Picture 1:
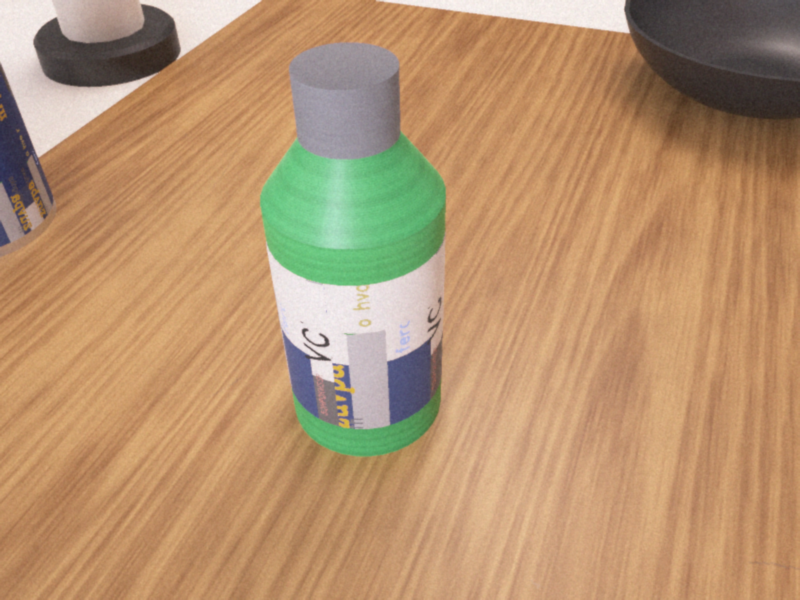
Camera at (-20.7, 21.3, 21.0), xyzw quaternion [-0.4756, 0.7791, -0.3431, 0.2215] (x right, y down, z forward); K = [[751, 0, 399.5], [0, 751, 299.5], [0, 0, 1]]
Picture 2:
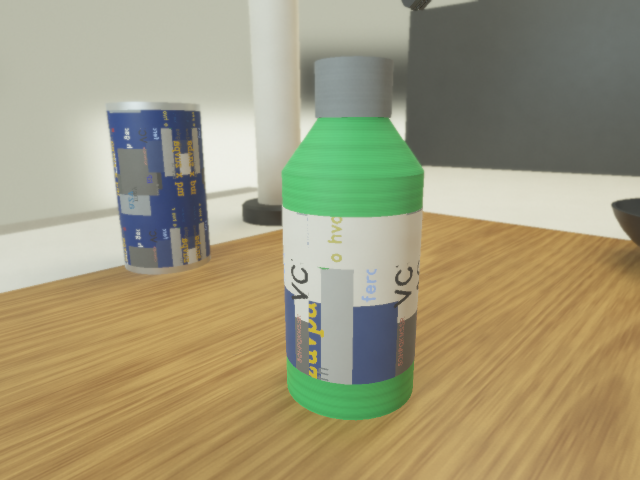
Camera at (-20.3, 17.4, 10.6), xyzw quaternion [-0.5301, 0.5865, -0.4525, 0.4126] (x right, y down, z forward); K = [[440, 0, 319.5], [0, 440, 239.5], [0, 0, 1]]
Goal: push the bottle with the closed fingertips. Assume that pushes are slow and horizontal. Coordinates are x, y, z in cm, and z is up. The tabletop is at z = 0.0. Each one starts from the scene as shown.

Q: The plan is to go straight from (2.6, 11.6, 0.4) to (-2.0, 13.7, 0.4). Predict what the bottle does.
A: It slides along, and stays upright.

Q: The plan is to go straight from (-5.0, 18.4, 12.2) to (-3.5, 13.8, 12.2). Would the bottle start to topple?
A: Yes
